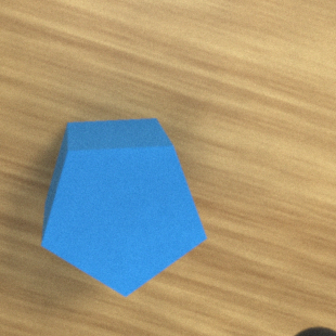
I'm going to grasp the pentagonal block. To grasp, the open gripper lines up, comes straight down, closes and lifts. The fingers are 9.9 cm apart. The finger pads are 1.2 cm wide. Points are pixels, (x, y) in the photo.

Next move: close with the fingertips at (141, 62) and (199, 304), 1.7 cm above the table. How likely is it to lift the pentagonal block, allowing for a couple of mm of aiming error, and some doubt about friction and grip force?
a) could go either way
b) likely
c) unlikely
b
